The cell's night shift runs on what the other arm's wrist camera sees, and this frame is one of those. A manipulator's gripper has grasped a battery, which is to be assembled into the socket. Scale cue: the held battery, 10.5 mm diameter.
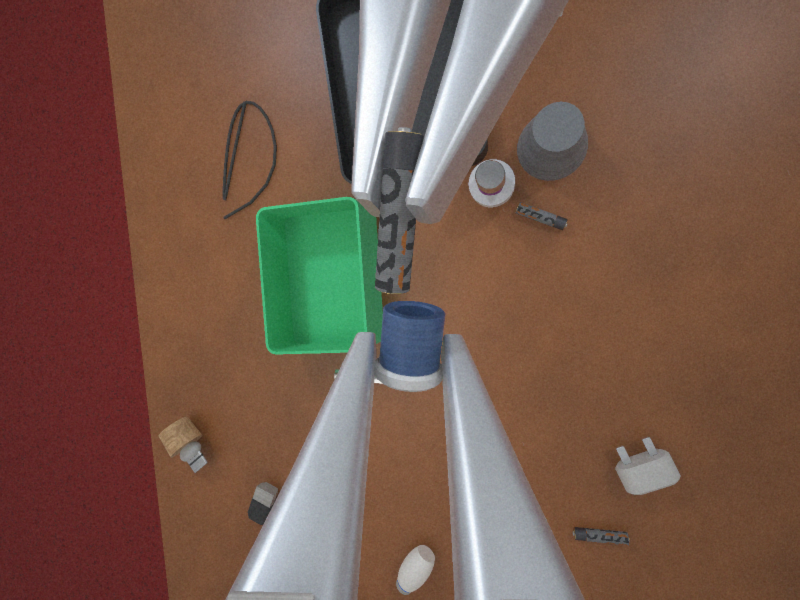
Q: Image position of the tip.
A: [392, 289]
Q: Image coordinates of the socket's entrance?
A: [414, 309]
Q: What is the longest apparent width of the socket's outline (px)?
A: 39 px
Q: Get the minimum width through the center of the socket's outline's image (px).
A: 12 px
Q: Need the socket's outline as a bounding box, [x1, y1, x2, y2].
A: [394, 303, 433, 316]
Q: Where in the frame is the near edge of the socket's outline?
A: [414, 315]
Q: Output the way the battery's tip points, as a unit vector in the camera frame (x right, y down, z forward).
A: [-0.08, 0.96, 0.28]
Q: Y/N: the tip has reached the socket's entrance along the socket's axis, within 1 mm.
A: No
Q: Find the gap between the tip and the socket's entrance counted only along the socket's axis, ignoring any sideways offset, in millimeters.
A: 8.4 mm
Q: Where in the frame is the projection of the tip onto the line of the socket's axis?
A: [416, 284]
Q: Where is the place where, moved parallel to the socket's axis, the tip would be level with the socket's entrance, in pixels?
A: [390, 316]
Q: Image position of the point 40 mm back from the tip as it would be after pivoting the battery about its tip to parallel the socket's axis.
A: [403, 148]
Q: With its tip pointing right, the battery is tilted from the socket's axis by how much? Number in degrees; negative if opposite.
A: 0.0
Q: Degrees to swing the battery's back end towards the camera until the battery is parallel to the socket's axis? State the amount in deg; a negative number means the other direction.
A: 0.0
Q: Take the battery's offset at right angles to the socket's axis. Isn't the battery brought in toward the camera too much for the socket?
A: Yes
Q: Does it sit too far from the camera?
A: No.
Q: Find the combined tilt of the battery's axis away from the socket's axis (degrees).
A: 0.0°
